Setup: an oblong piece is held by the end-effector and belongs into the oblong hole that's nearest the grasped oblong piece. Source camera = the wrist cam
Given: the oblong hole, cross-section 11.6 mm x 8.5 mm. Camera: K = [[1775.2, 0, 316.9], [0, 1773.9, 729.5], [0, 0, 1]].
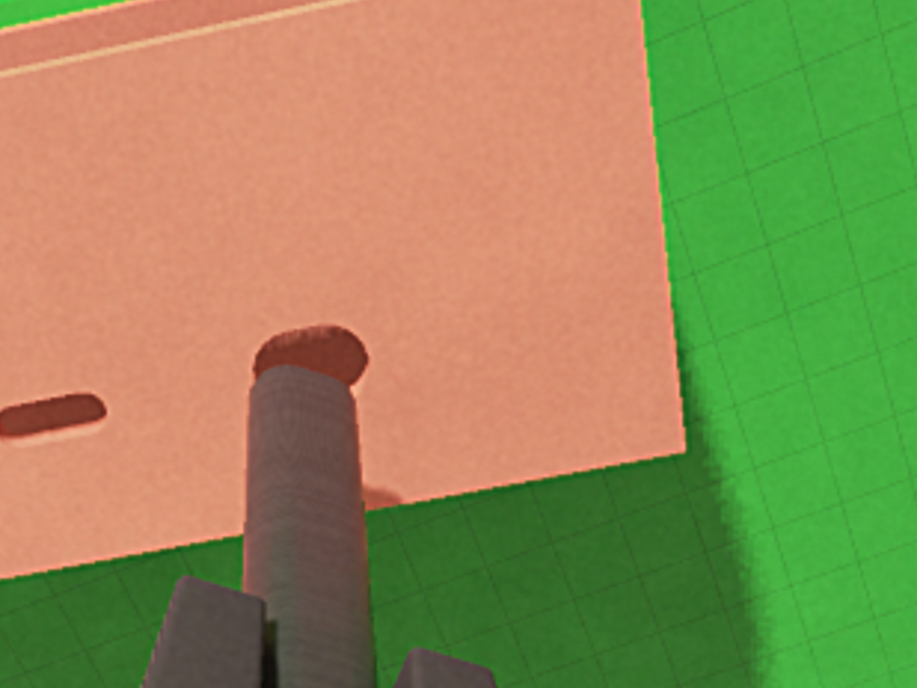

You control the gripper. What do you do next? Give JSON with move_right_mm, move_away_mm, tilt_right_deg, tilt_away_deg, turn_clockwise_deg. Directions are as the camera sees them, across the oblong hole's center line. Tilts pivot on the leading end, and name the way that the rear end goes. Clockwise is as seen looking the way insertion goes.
{"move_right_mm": 0.8, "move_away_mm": -0.1, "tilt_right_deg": -1, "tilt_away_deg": -6, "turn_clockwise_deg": -31}
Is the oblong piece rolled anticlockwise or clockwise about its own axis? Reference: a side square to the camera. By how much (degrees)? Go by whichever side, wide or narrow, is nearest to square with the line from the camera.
20.2° clockwise
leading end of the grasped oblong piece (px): x=302, y=406
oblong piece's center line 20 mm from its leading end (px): x=305, y=516
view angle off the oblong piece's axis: 27.3°
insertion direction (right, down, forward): [0.00, -0.52, 0.86]
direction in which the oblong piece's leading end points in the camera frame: [-0.02, -0.61, 0.79]
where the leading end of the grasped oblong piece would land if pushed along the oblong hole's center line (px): x=303, y=370
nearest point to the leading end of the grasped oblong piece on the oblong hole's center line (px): x=310, y=405
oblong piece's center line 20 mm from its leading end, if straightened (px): x=300, y=492
